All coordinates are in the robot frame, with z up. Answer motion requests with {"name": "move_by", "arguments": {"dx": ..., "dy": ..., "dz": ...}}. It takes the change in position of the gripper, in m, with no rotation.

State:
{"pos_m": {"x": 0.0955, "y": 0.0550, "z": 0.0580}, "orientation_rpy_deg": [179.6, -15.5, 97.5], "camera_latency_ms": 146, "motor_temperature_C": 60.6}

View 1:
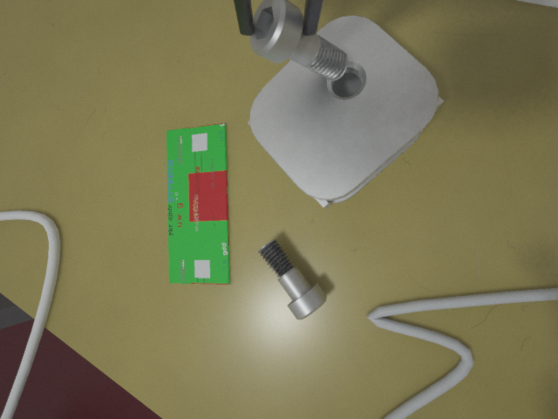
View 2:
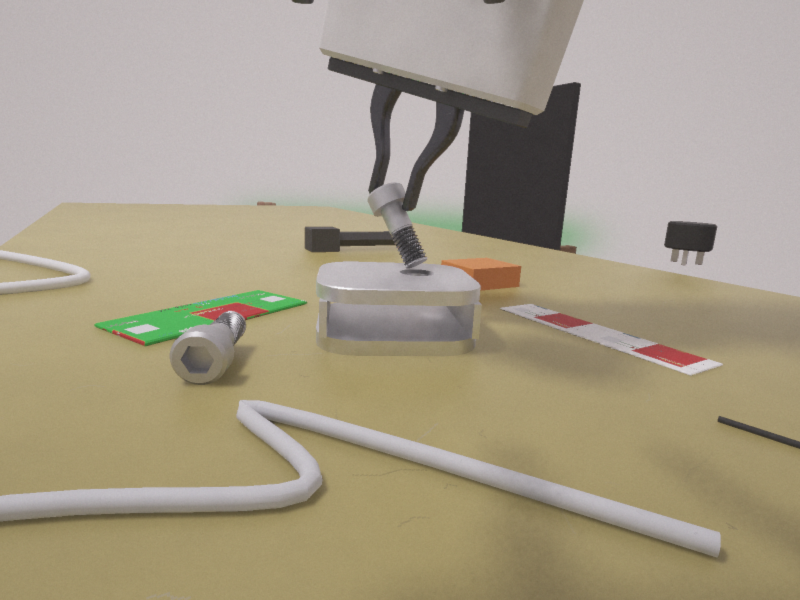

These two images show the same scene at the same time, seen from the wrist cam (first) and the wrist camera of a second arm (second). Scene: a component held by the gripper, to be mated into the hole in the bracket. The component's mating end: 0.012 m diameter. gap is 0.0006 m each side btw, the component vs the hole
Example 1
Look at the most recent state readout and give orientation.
[179.6, -15.5, 97.5]
